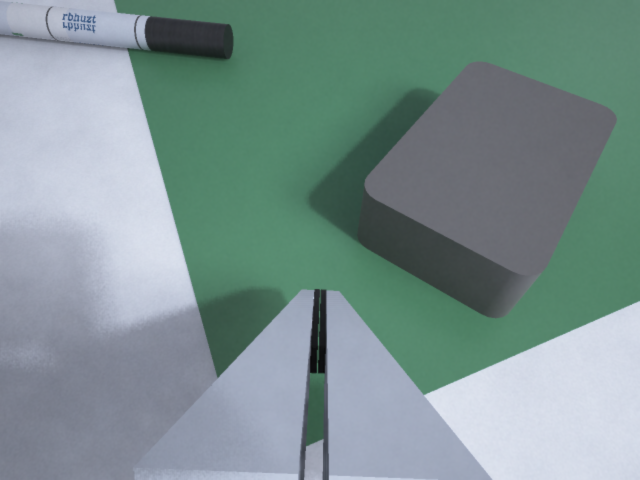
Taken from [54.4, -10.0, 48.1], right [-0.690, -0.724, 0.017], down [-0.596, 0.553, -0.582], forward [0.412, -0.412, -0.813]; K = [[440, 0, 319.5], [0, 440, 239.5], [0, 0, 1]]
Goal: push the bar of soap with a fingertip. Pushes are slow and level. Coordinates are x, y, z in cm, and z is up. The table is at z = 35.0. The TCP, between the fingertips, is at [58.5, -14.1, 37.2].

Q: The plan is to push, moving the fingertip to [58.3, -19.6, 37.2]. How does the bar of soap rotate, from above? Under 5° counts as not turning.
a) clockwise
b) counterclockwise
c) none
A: c
